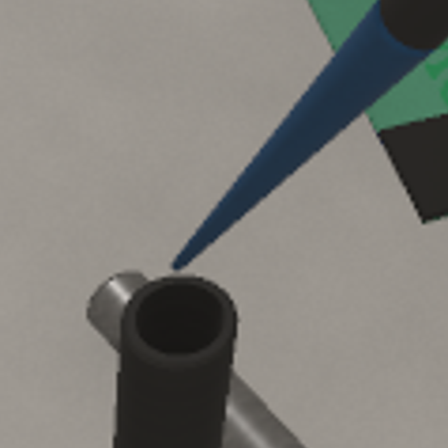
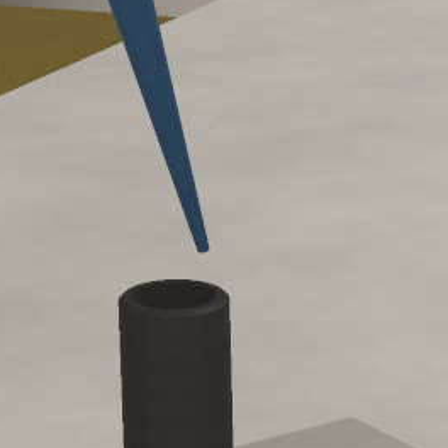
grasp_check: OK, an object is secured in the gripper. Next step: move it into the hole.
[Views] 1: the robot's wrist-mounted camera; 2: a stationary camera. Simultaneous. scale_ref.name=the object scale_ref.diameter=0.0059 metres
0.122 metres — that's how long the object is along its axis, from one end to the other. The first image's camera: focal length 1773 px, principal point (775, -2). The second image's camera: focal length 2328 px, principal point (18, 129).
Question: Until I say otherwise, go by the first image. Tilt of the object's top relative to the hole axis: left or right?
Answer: right

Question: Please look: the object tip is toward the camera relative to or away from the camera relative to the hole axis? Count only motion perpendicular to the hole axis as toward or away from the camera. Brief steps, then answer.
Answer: The first image: tip at (176, 265), hole at (180, 318)
The second image: tip at (203, 249), hole at (173, 295)
Let g be the gap along the axis, d the offset away from the first image's camera, and s the offset to the right in the first image
s ≈ -0.8 mm
In the first image it looks 4.8 mm out along the axis: 0.56 g + 0.83 d = 4.8
In the second image it looks 4.3 mm out along the axis: 0.95 g - 0.03 d - 0.32 s = 4.3
Solving: g = 4.3 mm, d = 2.9 mm
Final answer: away

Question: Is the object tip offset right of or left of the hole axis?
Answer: left

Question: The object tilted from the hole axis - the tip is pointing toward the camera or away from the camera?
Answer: away

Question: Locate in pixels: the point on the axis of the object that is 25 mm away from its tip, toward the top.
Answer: (285, 152)

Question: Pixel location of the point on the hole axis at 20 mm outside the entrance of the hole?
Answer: (193, 186)

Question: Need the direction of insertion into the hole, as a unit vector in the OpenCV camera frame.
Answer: [-0.28, 0.69, 0.67]

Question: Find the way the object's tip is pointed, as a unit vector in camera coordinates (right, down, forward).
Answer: [-0.59, 0.48, 0.65]

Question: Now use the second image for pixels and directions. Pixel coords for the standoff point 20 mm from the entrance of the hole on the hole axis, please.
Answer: (167, 89)

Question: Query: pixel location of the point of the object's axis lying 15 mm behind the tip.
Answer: (165, 118)

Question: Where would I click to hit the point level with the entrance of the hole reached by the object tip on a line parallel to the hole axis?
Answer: (204, 292)

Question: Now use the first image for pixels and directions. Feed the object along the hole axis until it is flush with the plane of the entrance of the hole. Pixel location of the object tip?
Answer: (174, 292)

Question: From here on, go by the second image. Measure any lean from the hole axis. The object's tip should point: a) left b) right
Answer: a
